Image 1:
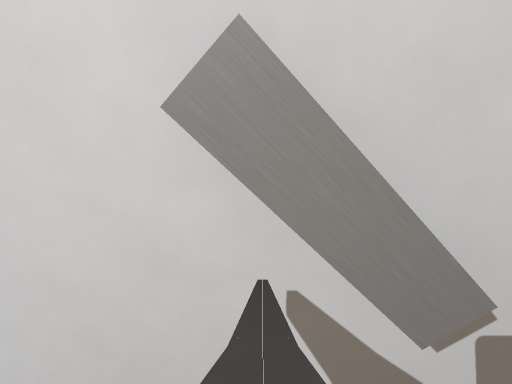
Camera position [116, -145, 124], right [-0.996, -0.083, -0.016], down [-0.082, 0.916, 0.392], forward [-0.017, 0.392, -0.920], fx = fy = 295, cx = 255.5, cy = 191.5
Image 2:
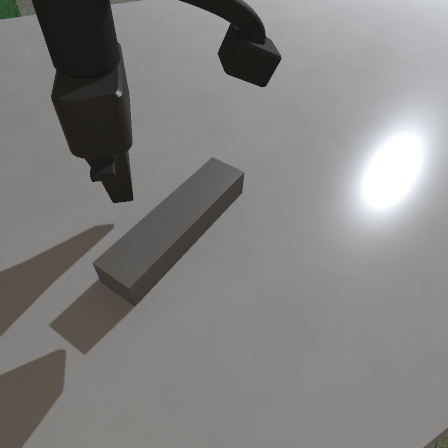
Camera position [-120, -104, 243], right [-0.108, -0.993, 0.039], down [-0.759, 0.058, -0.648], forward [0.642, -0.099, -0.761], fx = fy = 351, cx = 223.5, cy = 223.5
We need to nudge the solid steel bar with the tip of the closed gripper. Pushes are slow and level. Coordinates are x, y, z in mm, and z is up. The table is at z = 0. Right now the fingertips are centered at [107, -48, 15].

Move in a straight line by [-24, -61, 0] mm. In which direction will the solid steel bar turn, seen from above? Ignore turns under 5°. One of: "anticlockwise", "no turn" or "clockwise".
clockwise

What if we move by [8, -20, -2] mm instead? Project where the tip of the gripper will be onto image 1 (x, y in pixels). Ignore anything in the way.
[248, 254]

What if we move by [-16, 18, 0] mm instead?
[290, 324]
